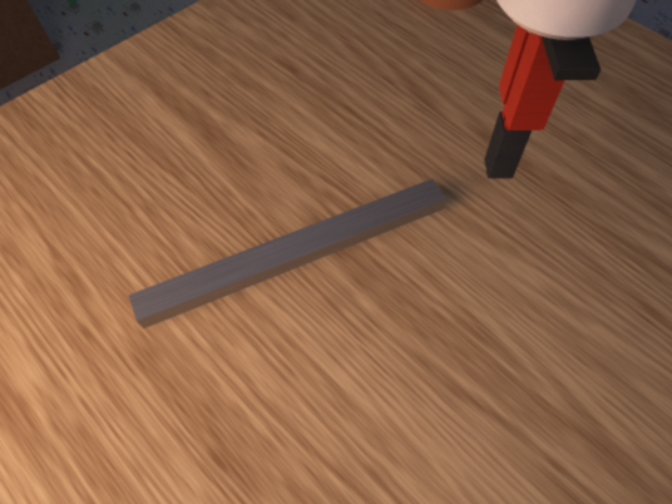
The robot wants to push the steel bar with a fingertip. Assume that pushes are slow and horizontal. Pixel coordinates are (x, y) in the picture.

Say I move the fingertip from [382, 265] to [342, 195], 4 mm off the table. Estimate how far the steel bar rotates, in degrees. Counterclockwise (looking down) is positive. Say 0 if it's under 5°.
24

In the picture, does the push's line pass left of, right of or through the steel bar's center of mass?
Right of it

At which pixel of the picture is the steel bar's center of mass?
[296, 249]

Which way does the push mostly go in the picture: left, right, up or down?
up
